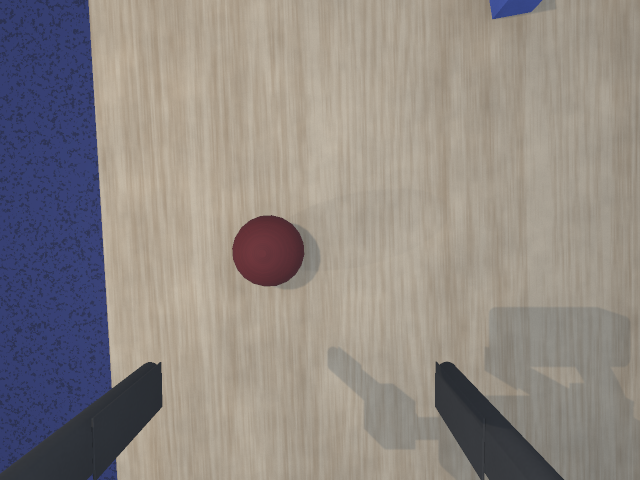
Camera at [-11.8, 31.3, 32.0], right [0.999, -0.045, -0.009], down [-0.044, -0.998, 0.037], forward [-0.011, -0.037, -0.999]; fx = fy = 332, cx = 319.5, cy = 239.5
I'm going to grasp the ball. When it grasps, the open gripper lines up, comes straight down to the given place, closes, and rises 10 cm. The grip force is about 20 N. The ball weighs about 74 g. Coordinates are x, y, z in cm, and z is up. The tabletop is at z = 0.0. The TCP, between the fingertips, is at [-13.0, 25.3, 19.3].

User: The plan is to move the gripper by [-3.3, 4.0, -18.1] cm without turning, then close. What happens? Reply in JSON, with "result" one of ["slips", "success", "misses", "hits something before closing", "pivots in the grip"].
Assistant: {"result": "success"}

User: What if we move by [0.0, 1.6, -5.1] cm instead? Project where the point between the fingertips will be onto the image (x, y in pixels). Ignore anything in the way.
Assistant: [303, 310]

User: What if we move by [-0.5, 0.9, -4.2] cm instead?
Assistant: [294, 329]

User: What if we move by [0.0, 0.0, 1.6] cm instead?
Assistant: [294, 405]

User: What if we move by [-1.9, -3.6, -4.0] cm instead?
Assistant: [270, 418]

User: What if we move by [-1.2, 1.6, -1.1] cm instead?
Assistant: [269, 335]

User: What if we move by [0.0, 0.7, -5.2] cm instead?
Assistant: [304, 326]

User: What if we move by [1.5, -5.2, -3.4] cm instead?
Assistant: [338, 452]

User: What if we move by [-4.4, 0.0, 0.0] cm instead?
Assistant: [185, 388]
